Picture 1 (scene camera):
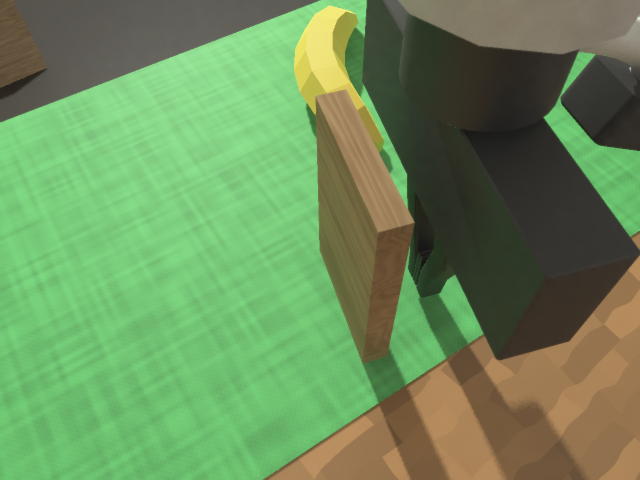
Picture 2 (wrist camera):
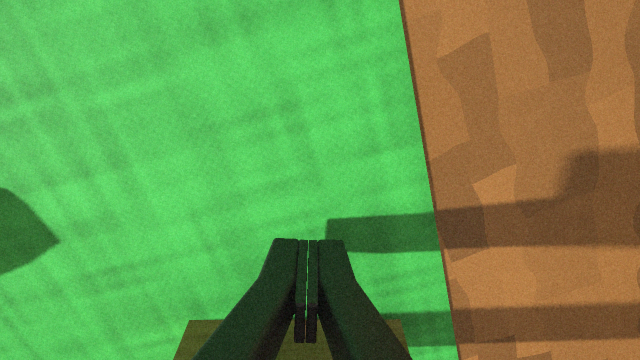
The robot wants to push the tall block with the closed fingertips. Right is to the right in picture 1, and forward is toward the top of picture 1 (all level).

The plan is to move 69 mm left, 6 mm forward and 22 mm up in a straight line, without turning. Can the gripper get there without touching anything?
No.
